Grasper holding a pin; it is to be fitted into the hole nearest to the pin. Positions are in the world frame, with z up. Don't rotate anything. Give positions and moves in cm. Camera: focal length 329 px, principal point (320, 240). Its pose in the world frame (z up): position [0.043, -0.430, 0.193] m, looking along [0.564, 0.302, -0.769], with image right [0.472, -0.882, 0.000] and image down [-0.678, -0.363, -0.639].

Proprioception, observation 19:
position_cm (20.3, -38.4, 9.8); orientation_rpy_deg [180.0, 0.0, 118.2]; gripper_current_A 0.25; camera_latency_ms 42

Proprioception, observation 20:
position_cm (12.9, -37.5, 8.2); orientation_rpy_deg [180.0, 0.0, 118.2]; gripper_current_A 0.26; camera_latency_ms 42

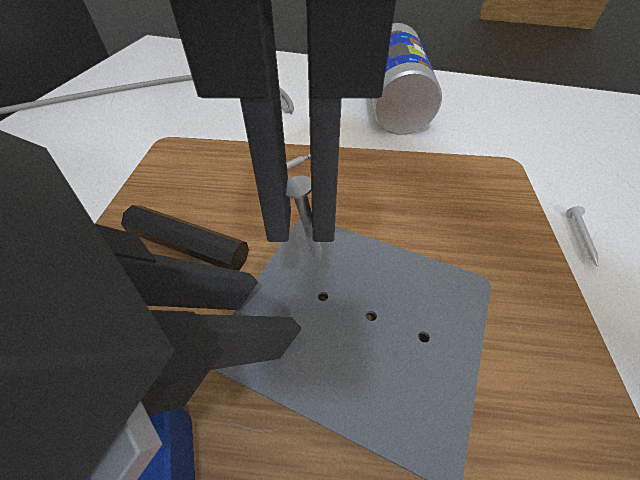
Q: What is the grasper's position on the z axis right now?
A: 8.2 cm
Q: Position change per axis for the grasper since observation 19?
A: (-7.4, 0.9, -1.6)
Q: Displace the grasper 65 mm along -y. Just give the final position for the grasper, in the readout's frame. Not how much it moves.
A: (12.9, -44.0, 8.2)
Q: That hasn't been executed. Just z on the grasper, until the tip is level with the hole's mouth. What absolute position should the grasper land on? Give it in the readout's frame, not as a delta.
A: (12.9, -37.5, 5.0)
